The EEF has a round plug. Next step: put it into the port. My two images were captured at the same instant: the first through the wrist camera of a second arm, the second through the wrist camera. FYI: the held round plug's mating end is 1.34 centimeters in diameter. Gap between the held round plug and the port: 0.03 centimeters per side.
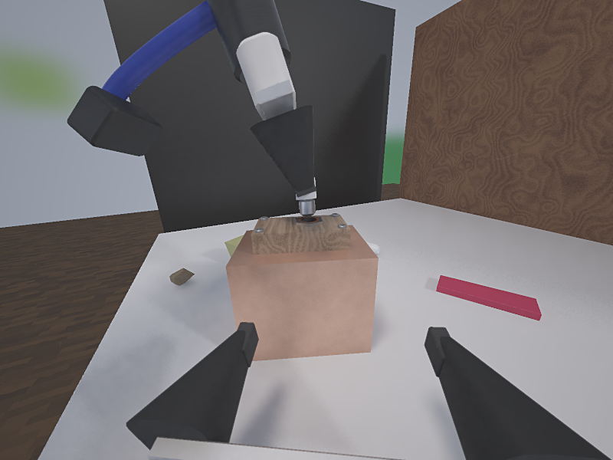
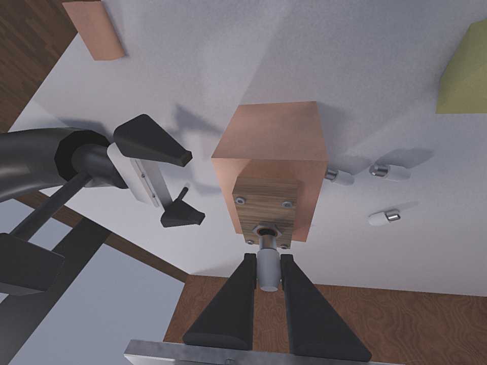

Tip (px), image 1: (308, 215)
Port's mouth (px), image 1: (308, 219)
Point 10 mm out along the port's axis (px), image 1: (308, 208)
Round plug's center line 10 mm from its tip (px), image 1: (306, 203)
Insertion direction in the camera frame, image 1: [0.03, 0.94, 0.34]
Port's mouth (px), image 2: (267, 233)
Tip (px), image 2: (267, 236)
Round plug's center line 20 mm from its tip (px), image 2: (268, 262)
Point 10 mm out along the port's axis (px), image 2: (265, 244)
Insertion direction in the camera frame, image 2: [0.20, -0.71, 0.67]
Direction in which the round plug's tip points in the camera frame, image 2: [0.07, -0.68, 0.73]
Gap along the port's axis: 3.6 mm
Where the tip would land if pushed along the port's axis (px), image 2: (268, 232)
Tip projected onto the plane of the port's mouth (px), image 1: (308, 219)
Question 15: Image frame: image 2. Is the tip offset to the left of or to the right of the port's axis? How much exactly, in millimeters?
0.8 mm right
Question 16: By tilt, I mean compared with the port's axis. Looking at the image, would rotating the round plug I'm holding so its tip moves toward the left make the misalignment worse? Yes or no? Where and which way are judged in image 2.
Yes
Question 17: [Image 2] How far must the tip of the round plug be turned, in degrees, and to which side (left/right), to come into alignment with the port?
7 degrees, right
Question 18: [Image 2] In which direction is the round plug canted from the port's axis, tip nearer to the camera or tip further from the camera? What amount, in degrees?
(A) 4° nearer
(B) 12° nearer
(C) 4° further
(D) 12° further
C
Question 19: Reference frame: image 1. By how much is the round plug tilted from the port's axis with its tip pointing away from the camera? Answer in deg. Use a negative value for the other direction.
-7
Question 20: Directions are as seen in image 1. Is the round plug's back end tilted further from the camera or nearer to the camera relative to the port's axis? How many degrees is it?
7° further
